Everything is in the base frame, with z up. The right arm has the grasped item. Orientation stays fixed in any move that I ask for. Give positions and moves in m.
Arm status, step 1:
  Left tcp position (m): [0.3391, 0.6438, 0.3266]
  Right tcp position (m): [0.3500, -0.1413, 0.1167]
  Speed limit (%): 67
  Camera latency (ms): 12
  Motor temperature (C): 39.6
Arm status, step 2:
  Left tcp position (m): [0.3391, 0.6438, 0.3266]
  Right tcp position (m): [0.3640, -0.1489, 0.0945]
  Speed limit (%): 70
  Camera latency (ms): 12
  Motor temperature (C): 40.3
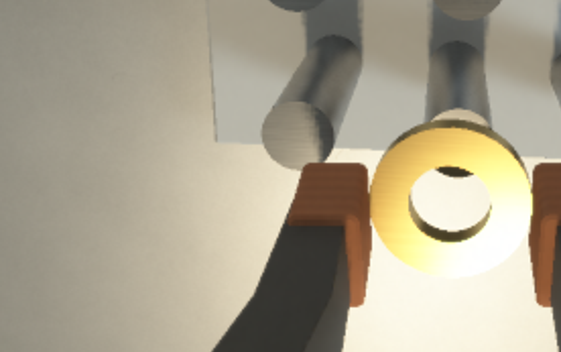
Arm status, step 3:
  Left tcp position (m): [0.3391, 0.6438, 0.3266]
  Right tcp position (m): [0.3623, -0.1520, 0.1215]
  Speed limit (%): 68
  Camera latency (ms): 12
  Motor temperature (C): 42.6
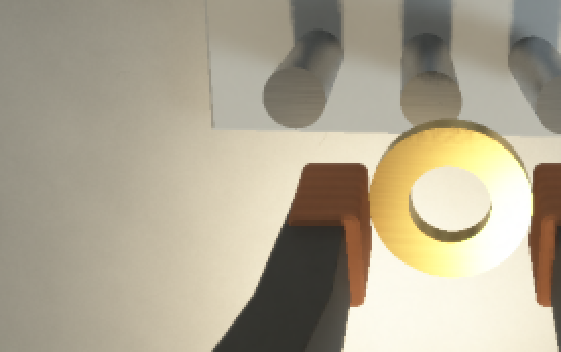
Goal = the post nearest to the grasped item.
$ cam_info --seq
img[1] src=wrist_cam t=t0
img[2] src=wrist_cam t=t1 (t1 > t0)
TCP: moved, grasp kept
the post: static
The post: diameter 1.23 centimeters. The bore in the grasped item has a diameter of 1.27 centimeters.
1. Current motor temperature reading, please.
42.6 C
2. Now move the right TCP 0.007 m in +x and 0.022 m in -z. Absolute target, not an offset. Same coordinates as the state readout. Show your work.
Now at [0.3623, -0.1520, 0.1215]
Move by [0.0070, 0.0000, -0.0220]
x: 0.3623 + 0.0070 = 0.3693
y: -0.1520 + 0.0000 = -0.1520
z: 0.1215 - 0.0220 = 0.0995
So: [0.3693, -0.1520, 0.0995]
